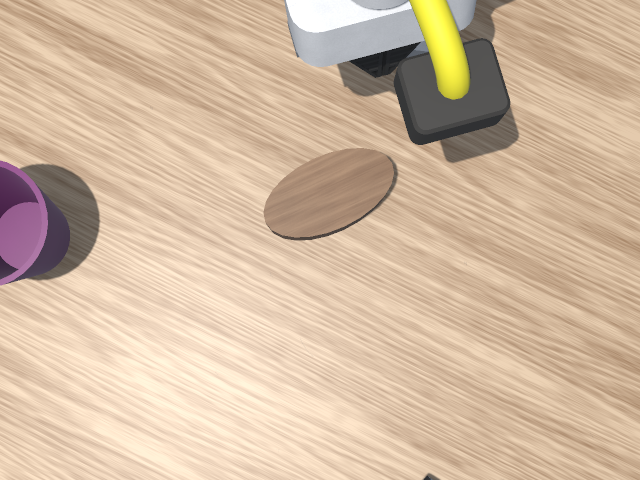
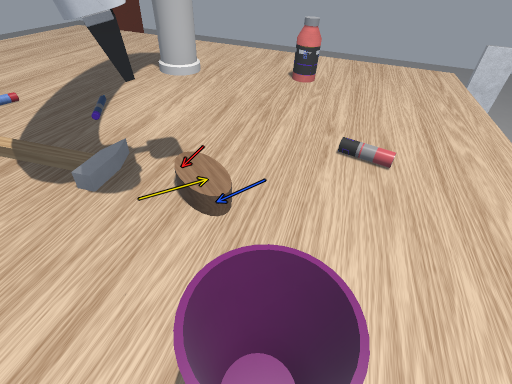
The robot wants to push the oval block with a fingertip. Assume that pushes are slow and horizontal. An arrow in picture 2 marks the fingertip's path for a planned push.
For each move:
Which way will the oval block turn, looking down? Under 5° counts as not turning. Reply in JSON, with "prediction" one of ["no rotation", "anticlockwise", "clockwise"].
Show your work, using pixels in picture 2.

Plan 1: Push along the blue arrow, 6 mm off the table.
Center of mass: [202, 181]
Path: [264, 180] to [217, 201]
Looking along the push, its line passes 30 mm left of the center of mass.
Pushing on the left turns it clockwise.
Answer: {"prediction": "clockwise"}
